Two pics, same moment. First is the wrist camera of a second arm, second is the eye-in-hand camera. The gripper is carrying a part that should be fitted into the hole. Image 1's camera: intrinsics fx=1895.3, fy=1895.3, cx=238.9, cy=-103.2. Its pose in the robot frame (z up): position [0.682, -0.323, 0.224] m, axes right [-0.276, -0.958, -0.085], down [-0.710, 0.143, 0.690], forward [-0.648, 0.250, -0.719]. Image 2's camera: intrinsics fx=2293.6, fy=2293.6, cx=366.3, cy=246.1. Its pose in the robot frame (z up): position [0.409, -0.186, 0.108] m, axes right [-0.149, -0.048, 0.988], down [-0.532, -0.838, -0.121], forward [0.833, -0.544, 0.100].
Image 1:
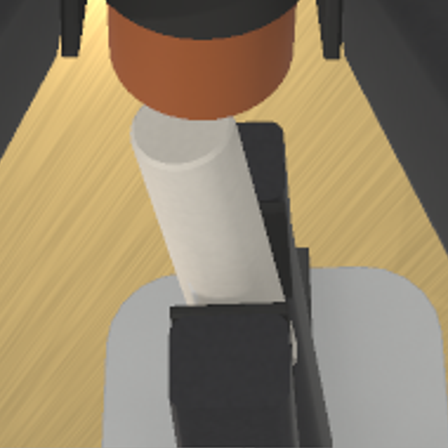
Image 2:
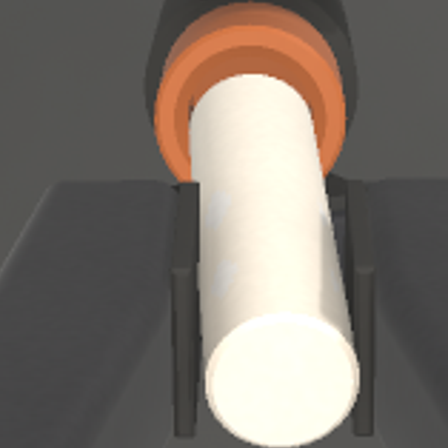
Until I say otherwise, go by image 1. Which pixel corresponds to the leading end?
(181, 124)
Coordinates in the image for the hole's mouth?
(201, 46)
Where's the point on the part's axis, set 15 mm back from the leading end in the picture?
(210, 220)
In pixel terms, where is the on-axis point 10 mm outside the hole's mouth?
(200, 114)
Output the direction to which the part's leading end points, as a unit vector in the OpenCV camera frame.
[-0.17, -0.69, -0.71]
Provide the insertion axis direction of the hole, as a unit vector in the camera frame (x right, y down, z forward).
[0.02, -0.66, -0.75]
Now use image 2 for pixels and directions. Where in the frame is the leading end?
(250, 129)
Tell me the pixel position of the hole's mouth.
(250, 120)
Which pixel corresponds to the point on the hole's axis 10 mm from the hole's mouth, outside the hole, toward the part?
(249, 147)
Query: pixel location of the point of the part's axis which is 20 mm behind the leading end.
(265, 243)
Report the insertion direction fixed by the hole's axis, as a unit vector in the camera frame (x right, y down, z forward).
[-0.04, -0.26, 0.96]
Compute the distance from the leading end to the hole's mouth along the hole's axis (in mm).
11.3 mm
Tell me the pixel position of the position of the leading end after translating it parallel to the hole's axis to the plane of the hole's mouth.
(251, 99)
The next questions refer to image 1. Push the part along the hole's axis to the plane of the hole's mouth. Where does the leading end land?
(180, 47)
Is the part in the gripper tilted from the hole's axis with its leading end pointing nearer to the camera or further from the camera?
further
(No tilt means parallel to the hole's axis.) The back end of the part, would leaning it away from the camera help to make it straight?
Yes
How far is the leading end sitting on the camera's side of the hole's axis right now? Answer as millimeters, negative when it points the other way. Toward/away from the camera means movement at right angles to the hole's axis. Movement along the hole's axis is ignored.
0.1
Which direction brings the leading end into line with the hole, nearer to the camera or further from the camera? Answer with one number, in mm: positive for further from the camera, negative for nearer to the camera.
0.1
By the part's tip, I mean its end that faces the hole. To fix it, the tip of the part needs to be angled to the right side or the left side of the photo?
It needs to be angled to the right side.
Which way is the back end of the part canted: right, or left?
It's canted right.
